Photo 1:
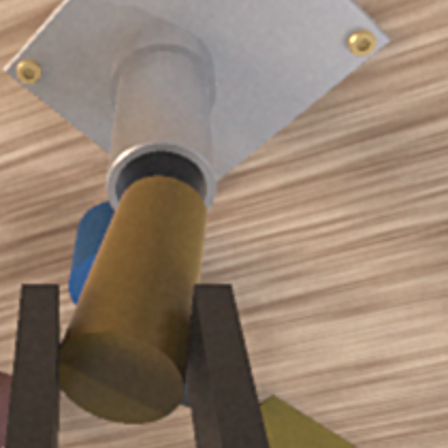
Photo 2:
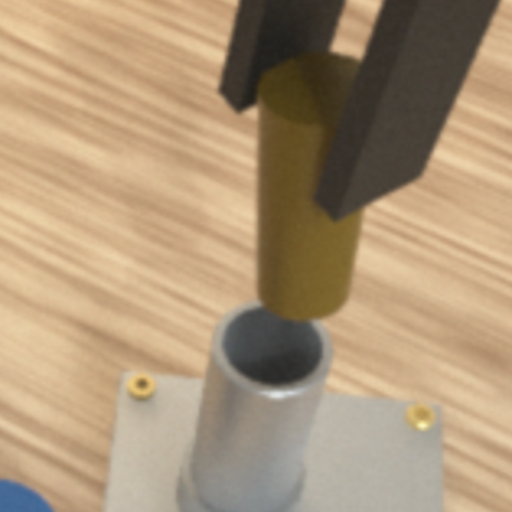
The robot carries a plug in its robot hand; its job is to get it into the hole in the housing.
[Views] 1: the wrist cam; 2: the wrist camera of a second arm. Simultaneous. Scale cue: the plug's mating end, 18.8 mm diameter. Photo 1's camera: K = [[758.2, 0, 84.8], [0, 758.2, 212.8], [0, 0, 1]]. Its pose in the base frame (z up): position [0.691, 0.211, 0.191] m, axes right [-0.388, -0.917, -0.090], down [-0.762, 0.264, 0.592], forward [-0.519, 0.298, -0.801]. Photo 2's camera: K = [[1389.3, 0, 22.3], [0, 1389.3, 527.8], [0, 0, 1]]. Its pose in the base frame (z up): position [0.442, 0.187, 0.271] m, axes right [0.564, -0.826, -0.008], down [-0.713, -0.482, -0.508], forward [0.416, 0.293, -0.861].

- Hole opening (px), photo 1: (160, 189)
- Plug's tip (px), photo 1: (162, 213)
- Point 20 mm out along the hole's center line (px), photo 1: (159, 249)
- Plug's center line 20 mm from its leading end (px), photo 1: (144, 280)
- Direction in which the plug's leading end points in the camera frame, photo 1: [0.24, -0.58, 0.78]
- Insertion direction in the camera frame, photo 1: [0.09, -0.59, 0.80]
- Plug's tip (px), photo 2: (302, 288)
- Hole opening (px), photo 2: (272, 345)
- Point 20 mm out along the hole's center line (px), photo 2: (288, 275)
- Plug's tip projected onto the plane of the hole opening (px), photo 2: (290, 336)
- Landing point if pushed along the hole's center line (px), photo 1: (163, 173)
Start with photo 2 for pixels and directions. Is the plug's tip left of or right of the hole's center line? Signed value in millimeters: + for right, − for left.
3.0
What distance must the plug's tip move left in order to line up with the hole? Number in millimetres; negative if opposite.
3.0
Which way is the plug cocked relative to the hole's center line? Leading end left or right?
Right
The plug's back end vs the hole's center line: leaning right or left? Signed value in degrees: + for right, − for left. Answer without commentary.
-7
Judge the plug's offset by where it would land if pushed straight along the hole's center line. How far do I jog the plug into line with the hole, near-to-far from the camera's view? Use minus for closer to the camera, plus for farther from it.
-2.9 mm
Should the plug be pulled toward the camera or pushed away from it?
pulled
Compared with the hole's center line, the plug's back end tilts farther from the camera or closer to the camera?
Farther
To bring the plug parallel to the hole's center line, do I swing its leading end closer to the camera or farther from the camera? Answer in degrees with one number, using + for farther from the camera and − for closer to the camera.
6
